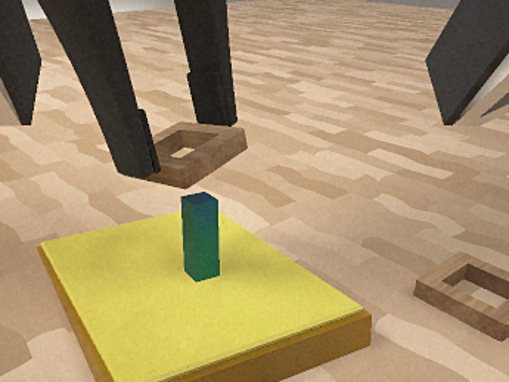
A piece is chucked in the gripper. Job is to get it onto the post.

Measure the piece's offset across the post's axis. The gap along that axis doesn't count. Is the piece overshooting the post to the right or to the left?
left
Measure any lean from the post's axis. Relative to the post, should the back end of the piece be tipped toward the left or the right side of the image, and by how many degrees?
Toward the right side, 10 degrees
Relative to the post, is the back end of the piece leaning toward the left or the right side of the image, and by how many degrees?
Toward the left side, 10 degrees
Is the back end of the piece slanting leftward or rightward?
It slants leftward.
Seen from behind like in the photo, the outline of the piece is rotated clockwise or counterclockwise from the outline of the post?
counterclockwise
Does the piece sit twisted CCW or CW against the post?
It sits twisted 19° CCW.
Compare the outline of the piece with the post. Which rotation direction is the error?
Counterclockwise
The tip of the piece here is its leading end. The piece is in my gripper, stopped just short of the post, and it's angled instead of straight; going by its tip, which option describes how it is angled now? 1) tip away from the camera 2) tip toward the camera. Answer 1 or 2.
1
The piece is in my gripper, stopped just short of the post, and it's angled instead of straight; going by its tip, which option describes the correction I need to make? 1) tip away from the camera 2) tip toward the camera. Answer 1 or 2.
2
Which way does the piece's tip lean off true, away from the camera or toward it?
Away
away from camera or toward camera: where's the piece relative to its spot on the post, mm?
away from camera, 3 mm
